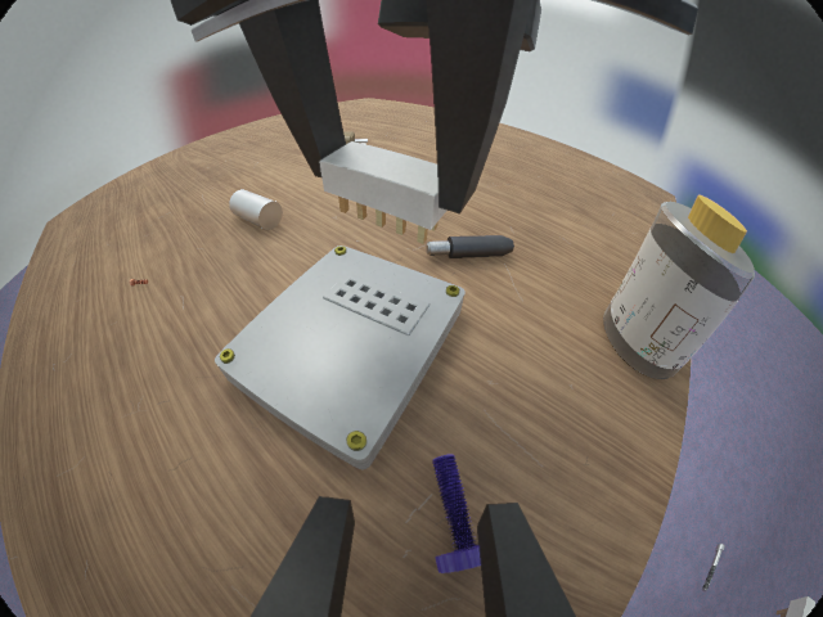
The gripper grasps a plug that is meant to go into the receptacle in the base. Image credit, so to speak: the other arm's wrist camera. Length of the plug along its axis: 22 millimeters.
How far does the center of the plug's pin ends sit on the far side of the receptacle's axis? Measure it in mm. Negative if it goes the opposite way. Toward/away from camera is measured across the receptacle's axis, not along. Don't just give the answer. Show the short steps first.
Lower end at (387, 218), receptacle at (375, 299)
Gap along the axis ≈ 42.3 mm
Pushed straight in, it lands at (386, 303)
Its miss has a component of 4.2 px toward the camera
Scale that way ≈ 1.57 px/mm
Offset = 4.2 / 1.57 = 2.7 mm
=> -2.7
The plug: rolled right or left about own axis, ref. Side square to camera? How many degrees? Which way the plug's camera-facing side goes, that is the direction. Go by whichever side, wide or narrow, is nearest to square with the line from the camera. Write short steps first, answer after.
Across its lower end, its midline runs from (348, 204) to (430, 235)
Square to the camera, that would run from (339, 219) to (435, 218)
So it's rolled about 33° left
=> left, 33°
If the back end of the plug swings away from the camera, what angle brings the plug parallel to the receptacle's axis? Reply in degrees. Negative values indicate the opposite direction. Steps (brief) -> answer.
If it were straight, the plug would be seen about 61° from end-on
It's seen about 52° from end-on
Its back end leans 61 - 52 = 9° toward the camera, so its lower end points away from the camera
=> 9
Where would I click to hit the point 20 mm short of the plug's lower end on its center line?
(387, 169)
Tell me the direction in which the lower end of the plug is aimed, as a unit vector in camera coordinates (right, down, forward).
[-0.05, 0.57, 0.82]
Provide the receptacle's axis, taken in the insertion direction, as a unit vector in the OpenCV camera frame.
[-0.05, 0.70, 0.71]
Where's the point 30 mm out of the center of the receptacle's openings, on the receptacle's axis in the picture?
(373, 243)
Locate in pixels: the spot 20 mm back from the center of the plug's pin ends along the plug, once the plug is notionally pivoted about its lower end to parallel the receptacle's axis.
(388, 165)
